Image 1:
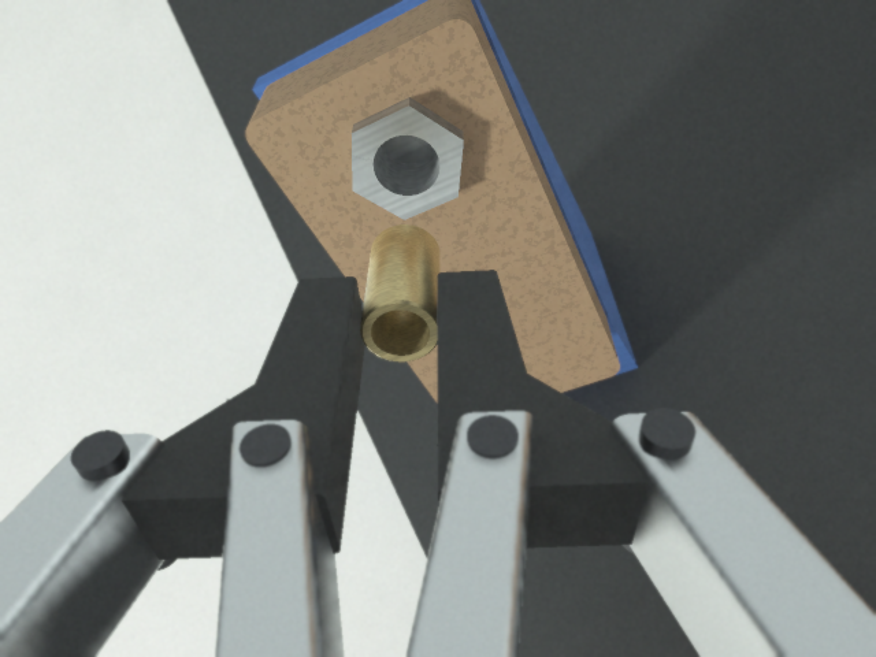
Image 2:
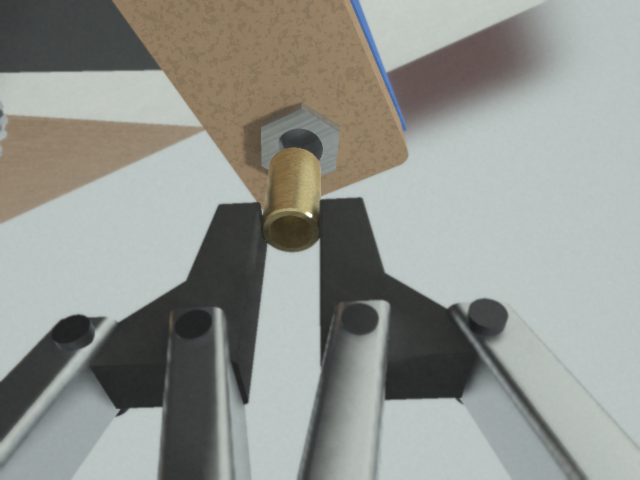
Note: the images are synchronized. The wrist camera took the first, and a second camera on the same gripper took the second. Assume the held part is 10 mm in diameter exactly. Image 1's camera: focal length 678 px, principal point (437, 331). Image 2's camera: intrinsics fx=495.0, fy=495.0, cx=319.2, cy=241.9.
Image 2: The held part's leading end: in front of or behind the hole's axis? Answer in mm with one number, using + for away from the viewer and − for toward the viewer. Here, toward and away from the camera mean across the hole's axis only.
-5
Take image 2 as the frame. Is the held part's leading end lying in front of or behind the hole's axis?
In front
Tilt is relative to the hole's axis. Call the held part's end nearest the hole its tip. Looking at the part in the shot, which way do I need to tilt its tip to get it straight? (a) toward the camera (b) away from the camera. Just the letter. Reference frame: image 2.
b
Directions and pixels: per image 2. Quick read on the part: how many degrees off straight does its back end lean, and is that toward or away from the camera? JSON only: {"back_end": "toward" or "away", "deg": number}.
{"back_end": "away", "deg": 2}
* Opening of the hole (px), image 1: (406, 166)
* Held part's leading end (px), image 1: (405, 254)
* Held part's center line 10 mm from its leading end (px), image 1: (402, 296)
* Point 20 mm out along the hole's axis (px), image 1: (401, 238)
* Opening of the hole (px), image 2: (299, 149)
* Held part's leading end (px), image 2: (294, 169)
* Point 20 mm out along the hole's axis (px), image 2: (296, 203)
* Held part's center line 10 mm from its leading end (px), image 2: (292, 202)
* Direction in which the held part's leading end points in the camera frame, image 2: [0.00, -0.69, 0.72]
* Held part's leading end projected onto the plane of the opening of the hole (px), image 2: (297, 128)
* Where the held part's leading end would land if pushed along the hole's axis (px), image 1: (409, 196)
